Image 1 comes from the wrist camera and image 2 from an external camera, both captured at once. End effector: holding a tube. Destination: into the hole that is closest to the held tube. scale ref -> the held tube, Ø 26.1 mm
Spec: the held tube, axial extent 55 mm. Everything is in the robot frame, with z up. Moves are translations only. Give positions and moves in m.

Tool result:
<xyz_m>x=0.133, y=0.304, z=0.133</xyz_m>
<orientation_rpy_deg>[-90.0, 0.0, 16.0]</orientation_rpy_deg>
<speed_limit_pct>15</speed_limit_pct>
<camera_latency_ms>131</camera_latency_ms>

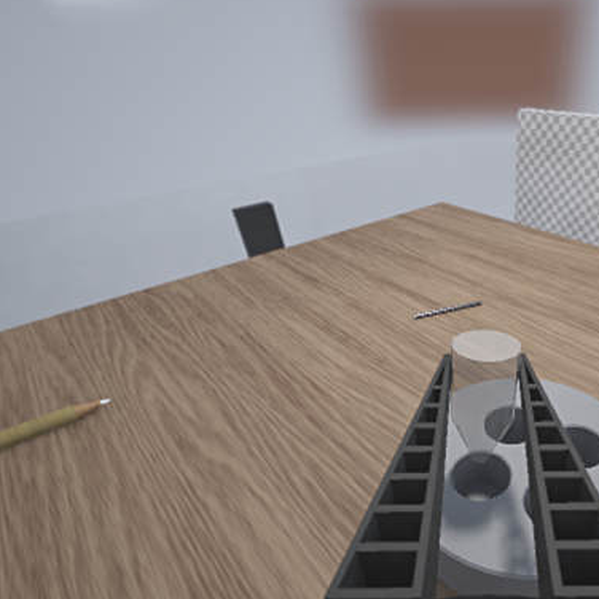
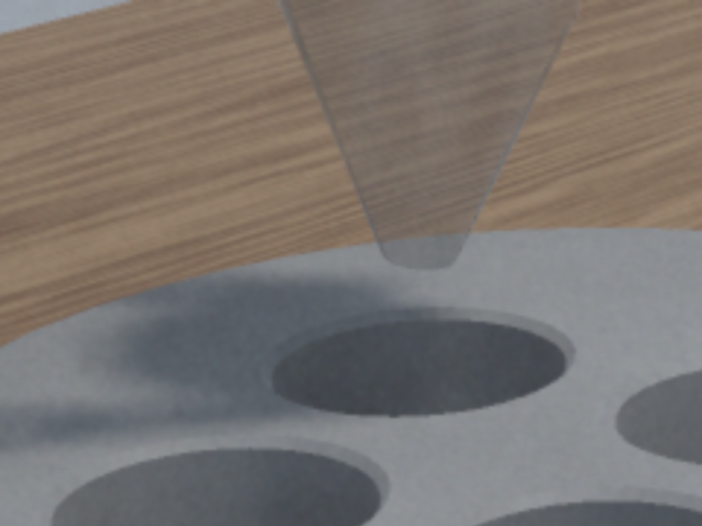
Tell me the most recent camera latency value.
131 ms
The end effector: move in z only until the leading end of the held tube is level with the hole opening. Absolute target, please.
x=0.133, y=0.304, z=0.124
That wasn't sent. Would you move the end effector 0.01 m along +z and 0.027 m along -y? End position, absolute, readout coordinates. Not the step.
x=0.133, y=0.277, z=0.143
